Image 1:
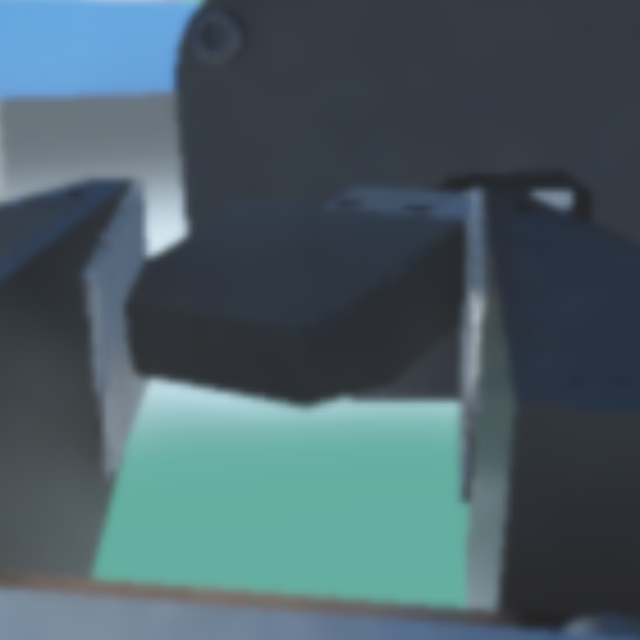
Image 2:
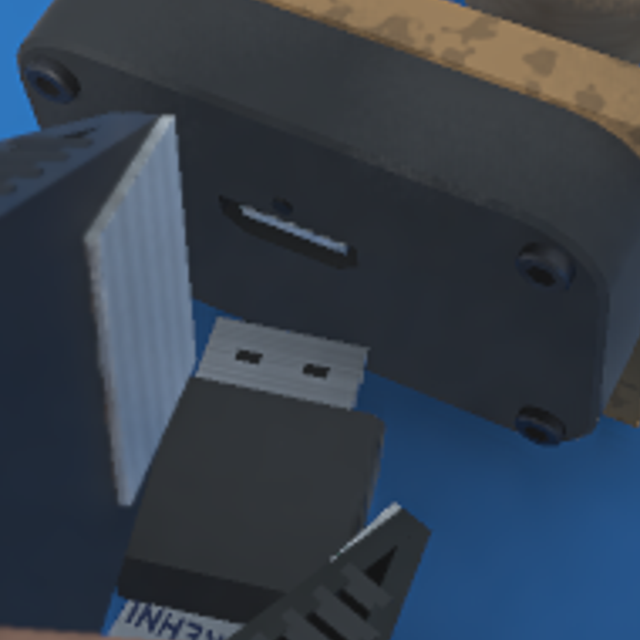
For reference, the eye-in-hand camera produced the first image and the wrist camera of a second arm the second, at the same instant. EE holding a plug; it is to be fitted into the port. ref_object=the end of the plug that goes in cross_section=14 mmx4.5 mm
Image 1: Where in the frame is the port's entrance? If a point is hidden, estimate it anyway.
x=506, y=202
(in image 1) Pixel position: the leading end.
x=411, y=214
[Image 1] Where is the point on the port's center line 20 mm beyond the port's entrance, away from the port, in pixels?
x=455, y=220
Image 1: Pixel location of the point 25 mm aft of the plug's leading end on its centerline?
x=241, y=334
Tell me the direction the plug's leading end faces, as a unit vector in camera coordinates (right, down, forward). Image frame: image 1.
[0.58, -0.40, 0.71]
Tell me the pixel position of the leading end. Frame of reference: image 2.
x=292, y=347
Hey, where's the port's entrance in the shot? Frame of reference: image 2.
x=289, y=236
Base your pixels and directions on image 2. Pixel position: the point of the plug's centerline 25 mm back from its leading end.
x=220, y=563
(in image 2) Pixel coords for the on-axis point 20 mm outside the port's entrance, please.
x=185, y=406
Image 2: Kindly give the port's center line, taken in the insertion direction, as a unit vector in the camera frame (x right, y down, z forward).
[0.45, -0.78, 0.43]
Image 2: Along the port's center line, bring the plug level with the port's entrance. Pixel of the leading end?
x=344, y=258
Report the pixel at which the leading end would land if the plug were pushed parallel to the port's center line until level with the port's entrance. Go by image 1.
x=441, y=205
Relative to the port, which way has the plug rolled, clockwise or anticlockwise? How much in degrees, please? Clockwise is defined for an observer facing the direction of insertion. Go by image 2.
Clockwise, 3.5°
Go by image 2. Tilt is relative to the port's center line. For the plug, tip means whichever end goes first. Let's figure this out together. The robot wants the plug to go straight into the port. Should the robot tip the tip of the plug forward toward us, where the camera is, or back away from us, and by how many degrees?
Forward toward us, 19.7 degrees.
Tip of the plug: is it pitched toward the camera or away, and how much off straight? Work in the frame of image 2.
Away, 19.7°
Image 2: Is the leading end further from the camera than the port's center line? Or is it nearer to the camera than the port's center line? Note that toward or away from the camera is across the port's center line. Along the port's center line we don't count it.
Nearer
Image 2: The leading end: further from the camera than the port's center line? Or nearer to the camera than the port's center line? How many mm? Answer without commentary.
Nearer, 2 mm
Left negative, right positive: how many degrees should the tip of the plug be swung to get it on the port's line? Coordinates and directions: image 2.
8.6°
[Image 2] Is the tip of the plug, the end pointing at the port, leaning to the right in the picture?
No
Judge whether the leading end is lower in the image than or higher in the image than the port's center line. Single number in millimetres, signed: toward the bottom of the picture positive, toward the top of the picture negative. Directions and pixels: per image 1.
0
